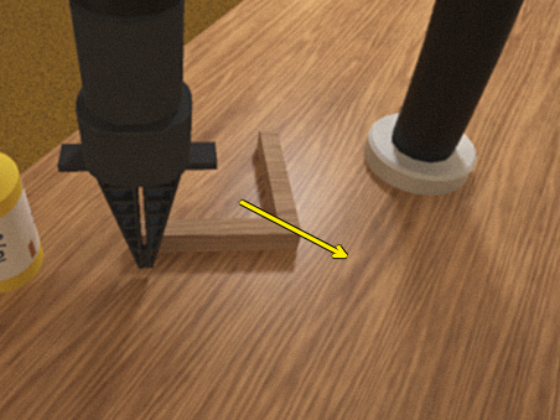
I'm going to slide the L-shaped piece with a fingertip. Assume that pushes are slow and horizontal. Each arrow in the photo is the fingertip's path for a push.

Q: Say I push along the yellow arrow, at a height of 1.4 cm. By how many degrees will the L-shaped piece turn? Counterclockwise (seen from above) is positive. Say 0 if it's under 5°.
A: 0
